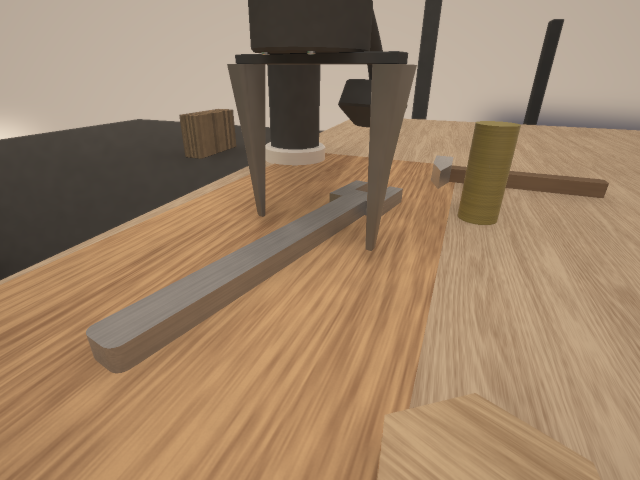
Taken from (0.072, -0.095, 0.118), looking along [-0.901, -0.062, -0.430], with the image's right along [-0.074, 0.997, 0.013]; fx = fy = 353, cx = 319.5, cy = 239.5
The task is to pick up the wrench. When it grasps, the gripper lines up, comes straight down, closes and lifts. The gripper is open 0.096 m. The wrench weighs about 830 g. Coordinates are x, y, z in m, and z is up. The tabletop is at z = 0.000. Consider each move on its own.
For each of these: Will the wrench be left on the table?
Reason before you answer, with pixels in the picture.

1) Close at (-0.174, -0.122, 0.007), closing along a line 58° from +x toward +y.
Open fingertips: (261, 217) and (360, 249)
Their height above the table: 0.007 m
Way in: clear.
The fingers overlap it by 0.007 m from their tips.
Width at the pads: 0.023 m
Once gripped, the pads press on it head-on.
Weight: about 830 g
Center of mass: (306, 232), 0.002 m horizontally from the middle of where it's gripped
The pads can hold that.
Answer: No

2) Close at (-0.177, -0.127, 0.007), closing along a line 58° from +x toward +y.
Open fingertips: (255, 216) and (353, 247)
Their height above the table: 0.007 m
Way in: clear.
The fingers overlap it by 0.007 m from their tips.
Width at the pads: 0.023 m
Once gripped, the pads press on it head-on.
Weight: about 830 g
Center of mass: (306, 232), 0.001 m horizontally from the middle of where it's gripped
The pads can hold that.
Answer: No

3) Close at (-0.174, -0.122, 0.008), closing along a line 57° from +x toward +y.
Open fingertips: (261, 215) and (360, 247)
Their height above the table: 0.008 m
Way in: clear.
The fingers overlap it by 0.005 m from their tips.
Width at the pads: 0.023 m
Once gripped, the pads press on it head-on.
Weight: about 830 g
Center of mass: (306, 232), 0.002 m horizontally from the middle of where it's gripped
The pads can hold that.
Answer: No

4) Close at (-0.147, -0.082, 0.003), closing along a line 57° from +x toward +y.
Open fingertips: (305, 237) and (425, 278)
Their height above the table: 0.003 m
Way in: a finger hits the wrench at (302, 222).
Answer: Yes

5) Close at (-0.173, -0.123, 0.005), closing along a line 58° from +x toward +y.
Open fingertips: (260, 220) and (359, 252)
Their height above the table: 0.005 m
Way in: clear.
The fingers overlap it by 0.009 m from their tips.
Width at the pads: 0.023 m
Once gripped, the pads press on it head-on.
Weight: about 830 g
Center of mass: (306, 232), 0.001 m horizontally from the middle of where it's gripped
The pads can hold that.
Answer: No
